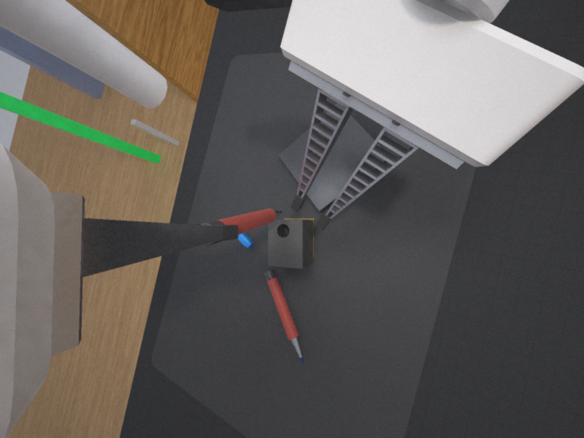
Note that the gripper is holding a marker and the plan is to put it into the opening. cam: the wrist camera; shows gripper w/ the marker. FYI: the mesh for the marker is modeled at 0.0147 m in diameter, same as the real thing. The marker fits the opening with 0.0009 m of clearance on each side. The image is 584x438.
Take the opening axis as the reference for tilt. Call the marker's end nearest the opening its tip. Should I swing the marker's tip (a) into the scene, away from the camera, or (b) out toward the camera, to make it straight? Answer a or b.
b
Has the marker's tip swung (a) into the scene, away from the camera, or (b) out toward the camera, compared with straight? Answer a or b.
a
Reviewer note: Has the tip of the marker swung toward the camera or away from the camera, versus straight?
The tip has swung 1.8° away from the camera.
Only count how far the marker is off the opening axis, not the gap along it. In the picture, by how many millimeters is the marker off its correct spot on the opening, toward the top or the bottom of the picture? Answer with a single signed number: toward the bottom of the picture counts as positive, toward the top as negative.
-22.6 mm
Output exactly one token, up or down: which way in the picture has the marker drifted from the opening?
up
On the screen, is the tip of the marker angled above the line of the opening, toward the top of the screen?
Yes
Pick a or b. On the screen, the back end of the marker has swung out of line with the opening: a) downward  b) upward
a
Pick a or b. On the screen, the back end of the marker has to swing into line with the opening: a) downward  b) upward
b
